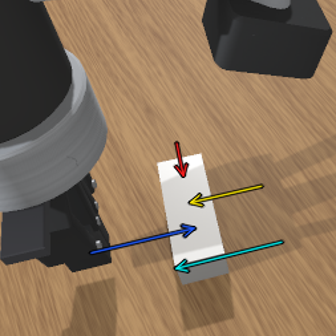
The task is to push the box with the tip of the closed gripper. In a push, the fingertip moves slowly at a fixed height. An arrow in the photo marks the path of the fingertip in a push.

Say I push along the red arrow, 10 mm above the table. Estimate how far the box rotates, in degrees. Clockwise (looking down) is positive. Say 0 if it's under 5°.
0

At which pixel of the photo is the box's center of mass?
(192, 216)

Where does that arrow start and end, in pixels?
From (176, 143) to (183, 175)
